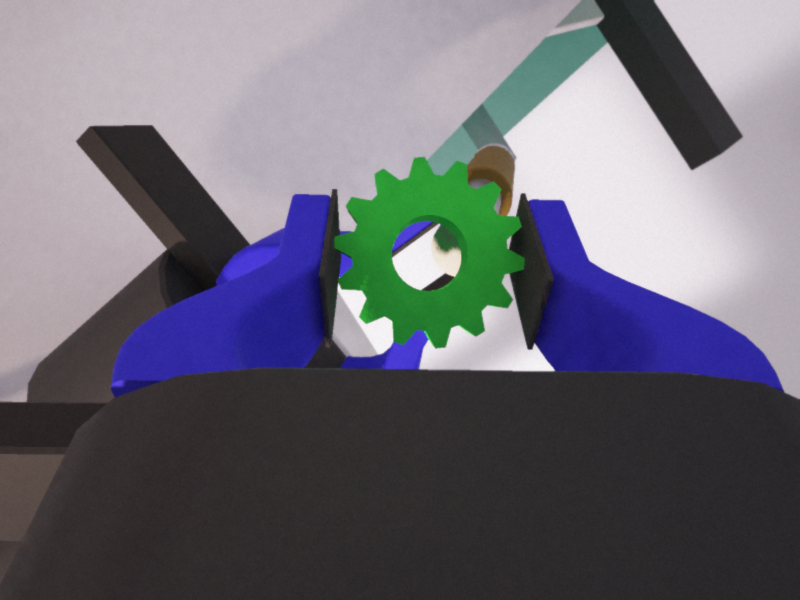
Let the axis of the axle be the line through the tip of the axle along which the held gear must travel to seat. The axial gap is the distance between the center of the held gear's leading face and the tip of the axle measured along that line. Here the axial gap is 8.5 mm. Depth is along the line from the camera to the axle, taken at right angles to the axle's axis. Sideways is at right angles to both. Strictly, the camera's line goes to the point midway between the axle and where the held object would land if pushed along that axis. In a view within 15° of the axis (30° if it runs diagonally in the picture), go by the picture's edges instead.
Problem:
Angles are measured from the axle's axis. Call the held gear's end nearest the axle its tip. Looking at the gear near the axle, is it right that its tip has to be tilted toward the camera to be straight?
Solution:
Yes
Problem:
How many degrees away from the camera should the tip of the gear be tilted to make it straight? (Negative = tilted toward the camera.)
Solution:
-24°
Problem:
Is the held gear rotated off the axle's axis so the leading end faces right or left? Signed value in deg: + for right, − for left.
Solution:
-4
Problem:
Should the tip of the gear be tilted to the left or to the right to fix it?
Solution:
The tip should be tilted to the right.
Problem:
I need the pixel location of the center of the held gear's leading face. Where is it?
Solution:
[426, 256]
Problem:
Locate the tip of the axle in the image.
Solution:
[461, 248]
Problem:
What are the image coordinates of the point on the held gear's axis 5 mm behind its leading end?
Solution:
[428, 254]
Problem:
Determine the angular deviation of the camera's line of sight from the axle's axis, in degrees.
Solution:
16°
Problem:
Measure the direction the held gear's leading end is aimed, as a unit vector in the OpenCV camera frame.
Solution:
[-0.03, -0.01, 1.00]
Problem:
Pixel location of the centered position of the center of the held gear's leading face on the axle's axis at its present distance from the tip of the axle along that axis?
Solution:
[456, 260]
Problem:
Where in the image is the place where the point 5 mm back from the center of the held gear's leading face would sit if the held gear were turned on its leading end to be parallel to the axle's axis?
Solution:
[421, 264]
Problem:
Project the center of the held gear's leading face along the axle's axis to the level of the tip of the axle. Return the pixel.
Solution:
[433, 244]
